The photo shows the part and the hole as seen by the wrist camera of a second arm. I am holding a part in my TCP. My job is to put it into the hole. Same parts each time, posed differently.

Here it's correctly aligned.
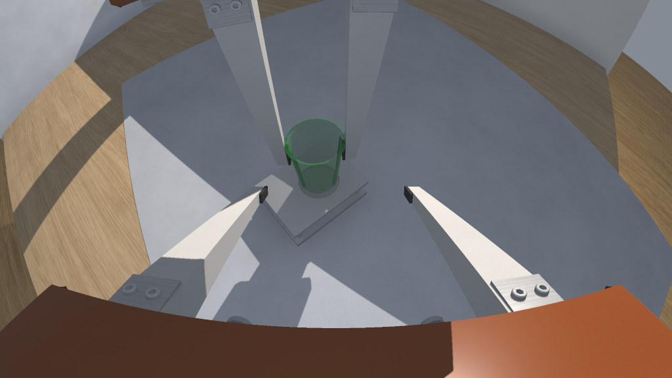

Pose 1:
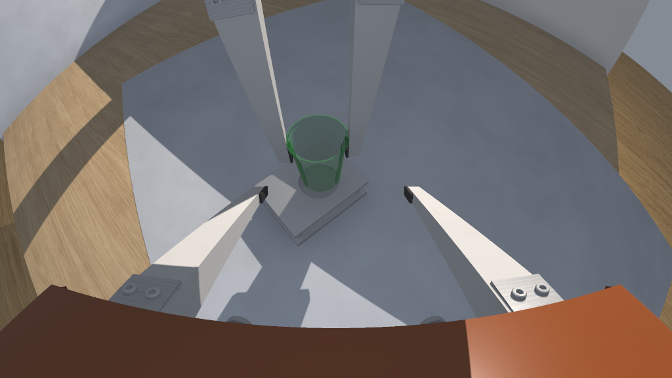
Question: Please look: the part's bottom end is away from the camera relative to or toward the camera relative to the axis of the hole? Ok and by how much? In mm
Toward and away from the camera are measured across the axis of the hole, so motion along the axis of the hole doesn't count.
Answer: Toward, 1.4 mm
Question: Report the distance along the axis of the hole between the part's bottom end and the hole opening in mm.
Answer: 9.1 mm

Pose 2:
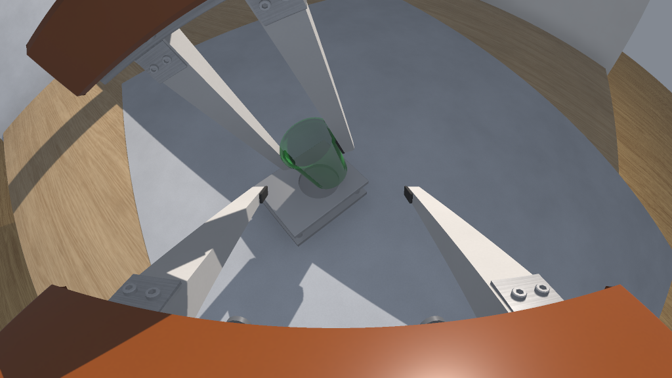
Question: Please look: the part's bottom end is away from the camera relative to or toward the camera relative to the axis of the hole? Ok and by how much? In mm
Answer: Away, 3.5 mm
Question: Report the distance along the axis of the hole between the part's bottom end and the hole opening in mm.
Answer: 4.5 mm
